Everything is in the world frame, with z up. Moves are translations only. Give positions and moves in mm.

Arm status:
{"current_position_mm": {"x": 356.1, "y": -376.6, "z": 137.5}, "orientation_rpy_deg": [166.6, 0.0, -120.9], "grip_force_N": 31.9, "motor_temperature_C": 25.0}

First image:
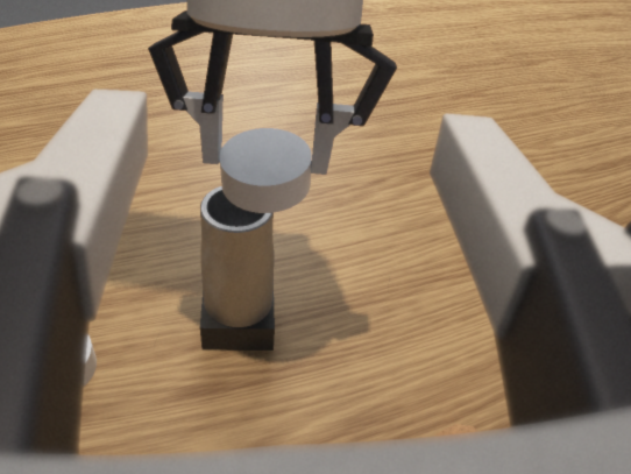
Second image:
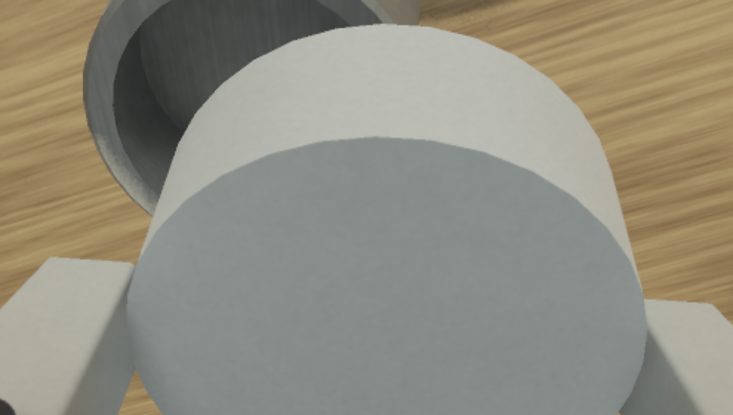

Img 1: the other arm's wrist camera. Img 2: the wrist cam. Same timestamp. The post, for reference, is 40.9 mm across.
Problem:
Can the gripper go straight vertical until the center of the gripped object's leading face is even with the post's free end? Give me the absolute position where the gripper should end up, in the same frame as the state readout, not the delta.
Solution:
{"x": 356.1, "y": -376.6, "z": 117.9}
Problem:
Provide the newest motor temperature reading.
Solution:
25.0 C
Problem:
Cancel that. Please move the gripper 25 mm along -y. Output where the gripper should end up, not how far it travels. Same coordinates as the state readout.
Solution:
{"x": 356.1, "y": -401.6, "z": 137.5}
